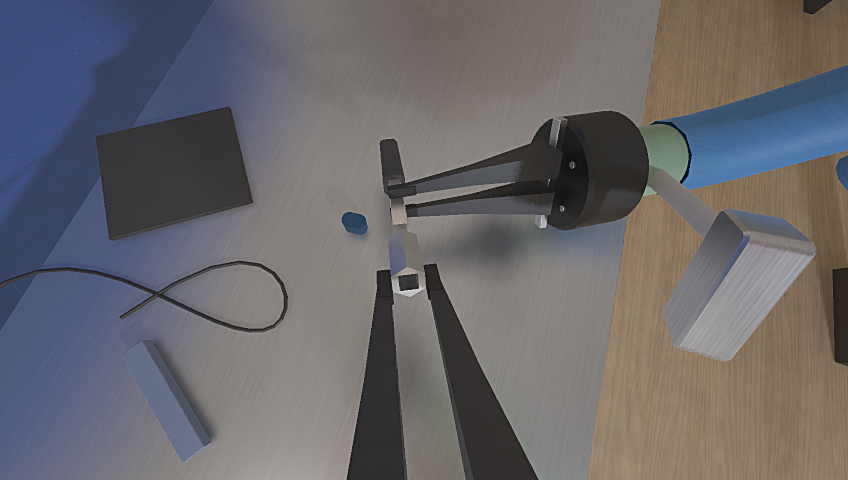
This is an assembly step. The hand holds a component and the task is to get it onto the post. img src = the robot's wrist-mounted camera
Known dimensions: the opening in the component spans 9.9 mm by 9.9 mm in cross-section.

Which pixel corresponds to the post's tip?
[401, 230]

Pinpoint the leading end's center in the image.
[402, 242]

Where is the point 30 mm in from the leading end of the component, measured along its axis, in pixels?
[407, 274]

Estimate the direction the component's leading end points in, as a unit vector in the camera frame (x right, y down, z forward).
[-0.12, -0.53, 0.84]

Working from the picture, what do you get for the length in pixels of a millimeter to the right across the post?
1.6

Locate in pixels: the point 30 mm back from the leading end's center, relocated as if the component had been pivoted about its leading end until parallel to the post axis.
[407, 276]

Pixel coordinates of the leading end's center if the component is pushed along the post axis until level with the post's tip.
[401, 232]

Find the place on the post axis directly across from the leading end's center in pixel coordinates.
[402, 240]

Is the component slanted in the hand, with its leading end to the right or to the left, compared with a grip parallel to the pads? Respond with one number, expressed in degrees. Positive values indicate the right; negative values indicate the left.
0

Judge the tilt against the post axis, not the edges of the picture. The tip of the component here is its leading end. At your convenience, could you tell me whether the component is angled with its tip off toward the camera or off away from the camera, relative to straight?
Away
